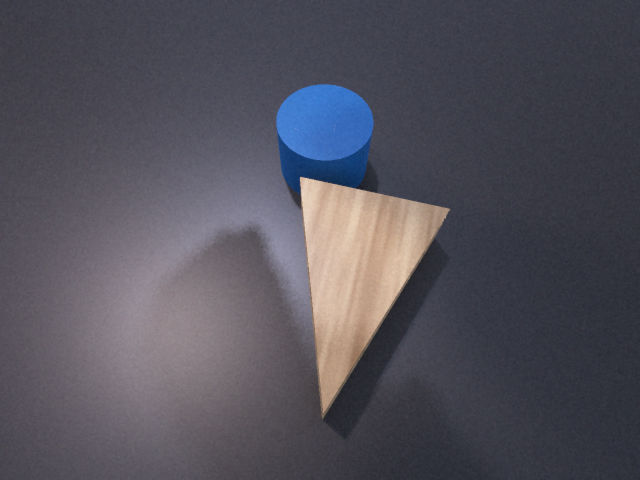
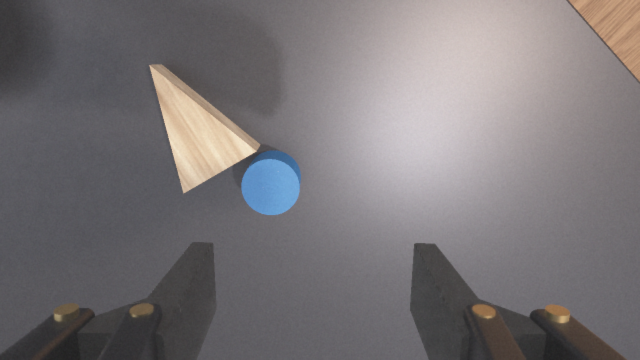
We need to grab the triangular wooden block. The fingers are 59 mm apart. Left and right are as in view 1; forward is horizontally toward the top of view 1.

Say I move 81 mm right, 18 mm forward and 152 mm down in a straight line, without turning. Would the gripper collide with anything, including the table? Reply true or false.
false
